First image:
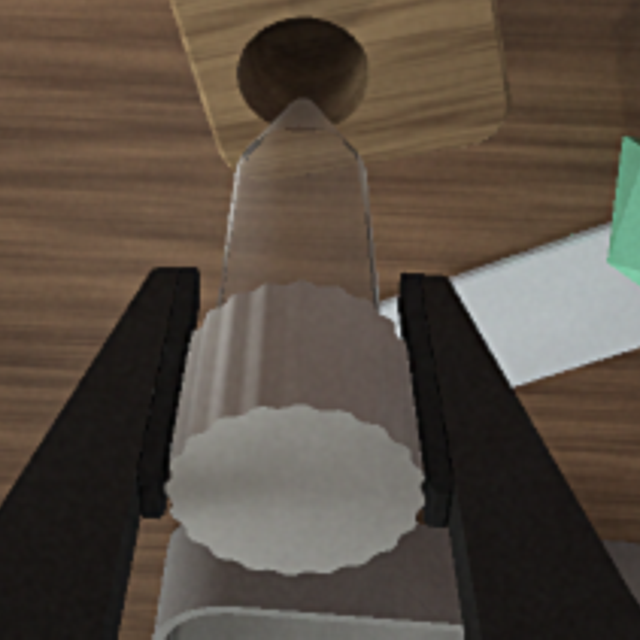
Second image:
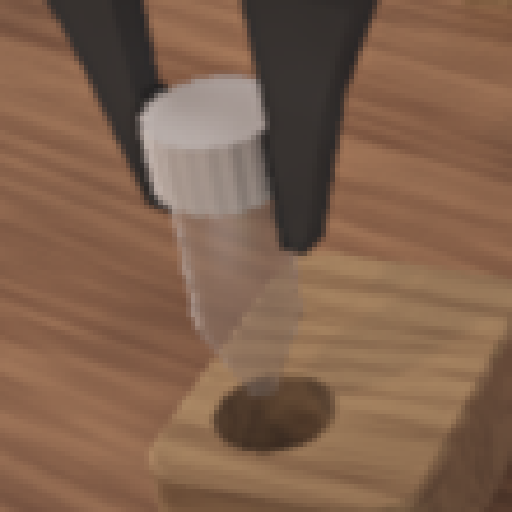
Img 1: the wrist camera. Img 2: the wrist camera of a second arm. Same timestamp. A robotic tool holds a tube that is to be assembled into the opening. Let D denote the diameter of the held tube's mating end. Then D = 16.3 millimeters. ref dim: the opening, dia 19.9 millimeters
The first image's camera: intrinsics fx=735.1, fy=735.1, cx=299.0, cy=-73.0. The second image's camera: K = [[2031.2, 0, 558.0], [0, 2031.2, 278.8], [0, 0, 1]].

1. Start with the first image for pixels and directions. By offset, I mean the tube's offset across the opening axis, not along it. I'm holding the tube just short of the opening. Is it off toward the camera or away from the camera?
It's off away from the camera.
